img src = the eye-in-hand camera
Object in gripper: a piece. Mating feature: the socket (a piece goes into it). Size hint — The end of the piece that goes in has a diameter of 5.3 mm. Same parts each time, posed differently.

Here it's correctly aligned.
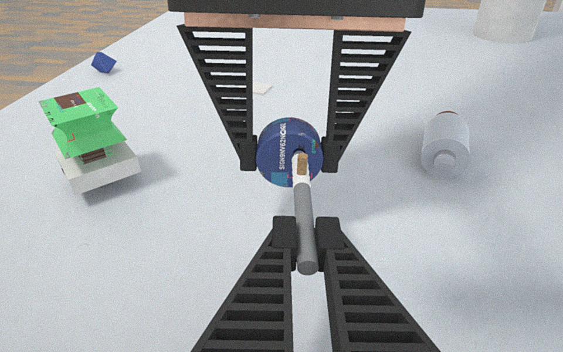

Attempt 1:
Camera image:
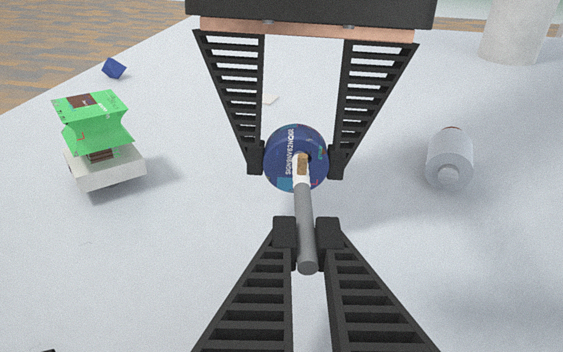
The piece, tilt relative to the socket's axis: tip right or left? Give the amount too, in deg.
Left, 1.1 degrees

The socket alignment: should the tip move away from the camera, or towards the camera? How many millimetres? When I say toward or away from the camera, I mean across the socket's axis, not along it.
Away, 3.8 mm

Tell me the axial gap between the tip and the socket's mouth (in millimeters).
1.8 mm

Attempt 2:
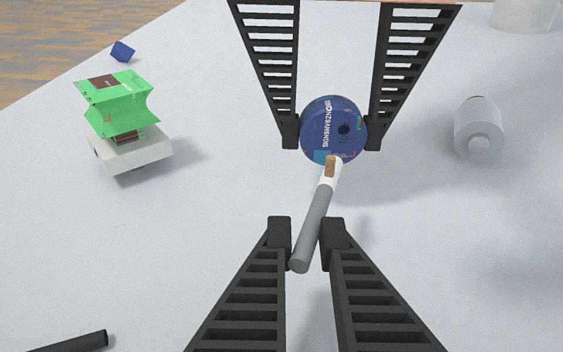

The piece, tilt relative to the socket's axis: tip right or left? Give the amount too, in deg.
Right, 16.3 degrees

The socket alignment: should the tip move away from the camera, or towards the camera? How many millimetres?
Towards, 8.6 mm

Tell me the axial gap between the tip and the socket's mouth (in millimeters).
8.5 mm

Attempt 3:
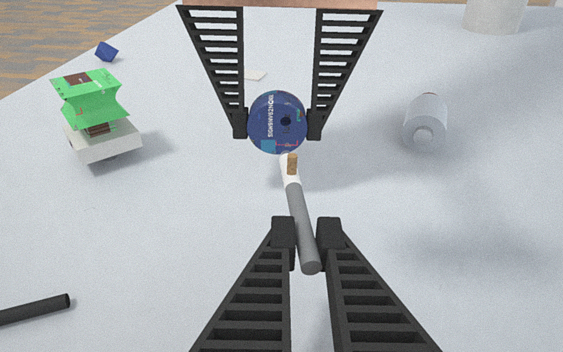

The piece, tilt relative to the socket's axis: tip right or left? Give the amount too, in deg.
Left, 6.3 degrees

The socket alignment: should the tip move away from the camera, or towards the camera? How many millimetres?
Towards, 3.0 mm

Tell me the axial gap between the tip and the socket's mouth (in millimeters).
29.4 mm

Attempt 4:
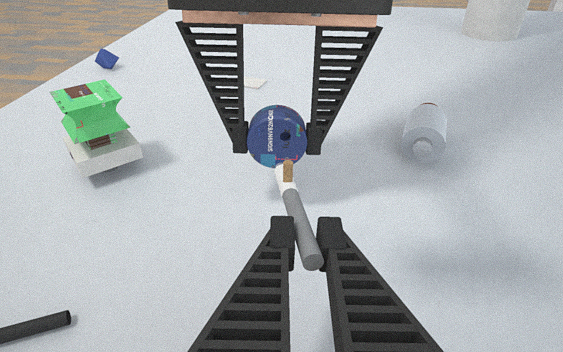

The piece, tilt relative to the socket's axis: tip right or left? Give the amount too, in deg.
Left, 8.7 degrees

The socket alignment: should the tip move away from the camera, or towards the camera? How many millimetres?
Towards, 2.6 mm

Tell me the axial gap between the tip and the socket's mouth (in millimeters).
26.3 mm

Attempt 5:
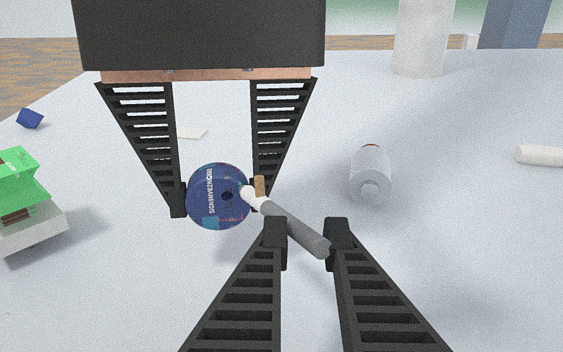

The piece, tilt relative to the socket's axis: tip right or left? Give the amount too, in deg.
Left, 18.2 degrees

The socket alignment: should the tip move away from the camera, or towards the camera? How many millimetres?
Away, 5.1 mm

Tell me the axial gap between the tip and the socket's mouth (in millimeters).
3.8 mm

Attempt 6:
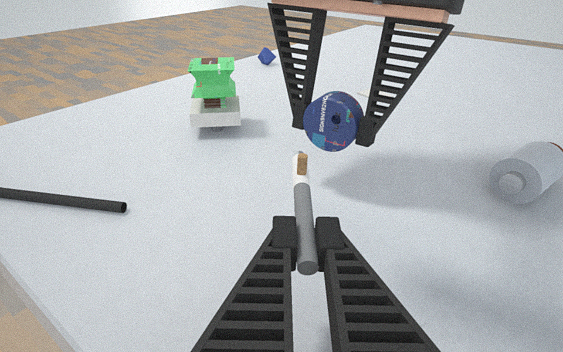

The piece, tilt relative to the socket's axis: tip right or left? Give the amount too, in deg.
Left, 29.8 degrees

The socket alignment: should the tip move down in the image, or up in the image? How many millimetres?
Up, 3.1 mm

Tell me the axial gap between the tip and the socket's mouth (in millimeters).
45.4 mm

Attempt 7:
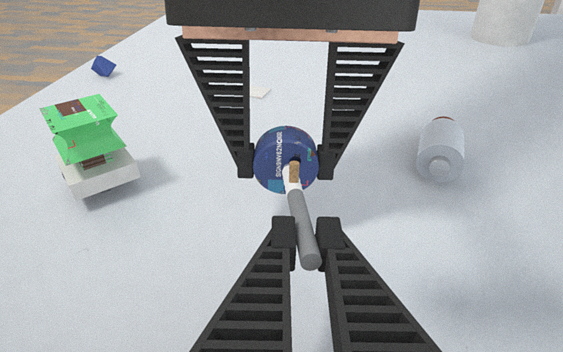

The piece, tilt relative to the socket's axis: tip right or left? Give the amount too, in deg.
Left, 5.2 degrees

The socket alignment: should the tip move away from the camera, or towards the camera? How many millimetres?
Towards, 1.7 mm

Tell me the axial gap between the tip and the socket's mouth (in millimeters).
2.9 mm
